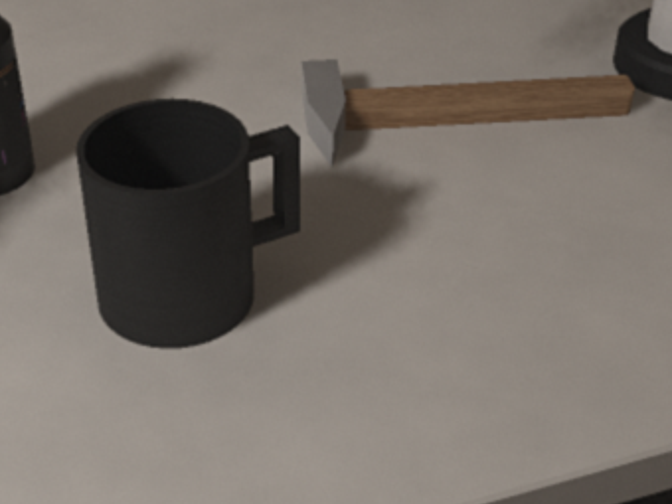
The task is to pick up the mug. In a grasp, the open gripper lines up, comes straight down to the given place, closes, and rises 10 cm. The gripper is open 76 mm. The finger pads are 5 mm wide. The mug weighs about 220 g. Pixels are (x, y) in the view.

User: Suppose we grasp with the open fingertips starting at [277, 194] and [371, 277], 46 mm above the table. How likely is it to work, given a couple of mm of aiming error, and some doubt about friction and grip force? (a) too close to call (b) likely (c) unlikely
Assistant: c
